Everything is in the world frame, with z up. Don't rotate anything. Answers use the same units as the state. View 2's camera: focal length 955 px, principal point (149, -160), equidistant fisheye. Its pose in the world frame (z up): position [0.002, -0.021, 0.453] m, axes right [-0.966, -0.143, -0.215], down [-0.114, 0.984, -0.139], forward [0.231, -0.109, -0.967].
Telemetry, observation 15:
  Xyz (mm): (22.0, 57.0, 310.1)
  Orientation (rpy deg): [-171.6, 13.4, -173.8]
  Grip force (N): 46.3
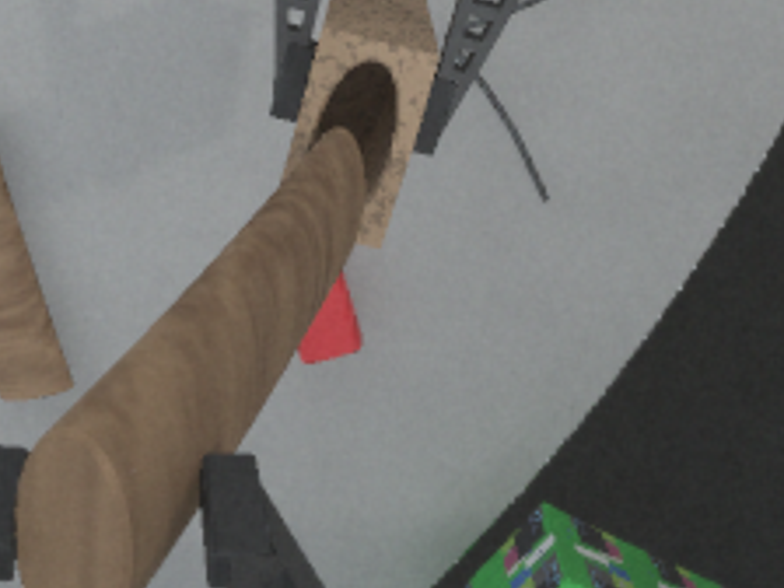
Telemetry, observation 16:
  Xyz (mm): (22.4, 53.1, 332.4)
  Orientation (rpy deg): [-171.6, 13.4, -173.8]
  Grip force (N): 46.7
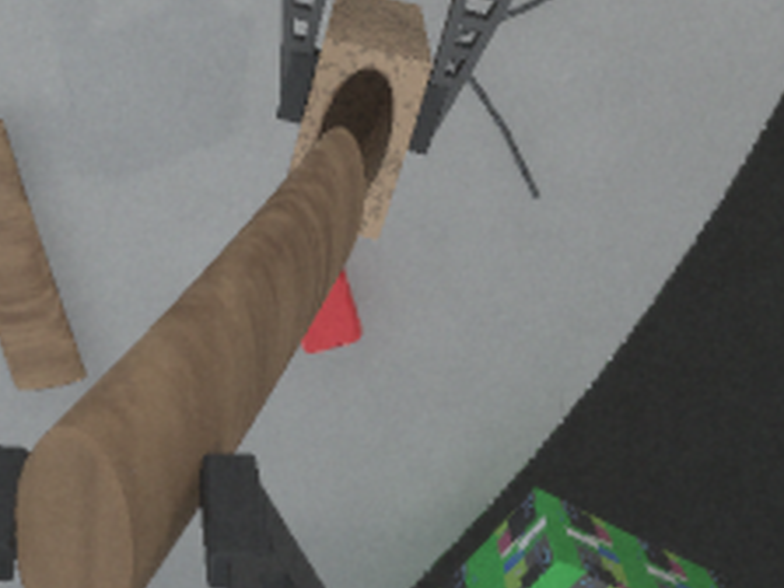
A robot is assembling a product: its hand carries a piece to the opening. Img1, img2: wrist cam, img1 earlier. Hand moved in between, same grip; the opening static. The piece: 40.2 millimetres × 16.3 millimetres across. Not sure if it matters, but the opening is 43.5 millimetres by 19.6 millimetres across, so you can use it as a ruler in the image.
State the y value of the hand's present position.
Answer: 53.1
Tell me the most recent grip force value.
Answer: 46.7 N
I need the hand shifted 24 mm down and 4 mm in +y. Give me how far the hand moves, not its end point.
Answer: (0.0, 4.0, -24.0)
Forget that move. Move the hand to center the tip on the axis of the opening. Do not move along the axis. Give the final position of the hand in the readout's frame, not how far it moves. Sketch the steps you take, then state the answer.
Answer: Now at (22.4, 53.1, 332.4)
Move by (-2.9, -7.3, 1.3)
x: 22.4 - 2.9 = 19.5
y: 53.1 - 7.3 = 45.8
z: 332.4 + 1.3 = 333.7
So: (19.5, 45.8, 333.7)
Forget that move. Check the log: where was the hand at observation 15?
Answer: (22.0, 57.0, 310.1)
